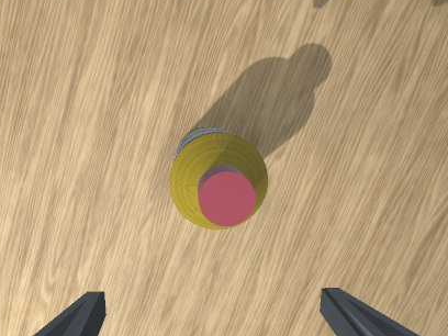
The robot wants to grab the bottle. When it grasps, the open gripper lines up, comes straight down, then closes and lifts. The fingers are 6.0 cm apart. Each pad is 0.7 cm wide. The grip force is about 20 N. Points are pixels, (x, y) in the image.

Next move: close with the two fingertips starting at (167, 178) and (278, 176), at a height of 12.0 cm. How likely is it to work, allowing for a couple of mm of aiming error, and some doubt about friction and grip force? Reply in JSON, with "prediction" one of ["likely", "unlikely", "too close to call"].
{"prediction": "too close to call"}
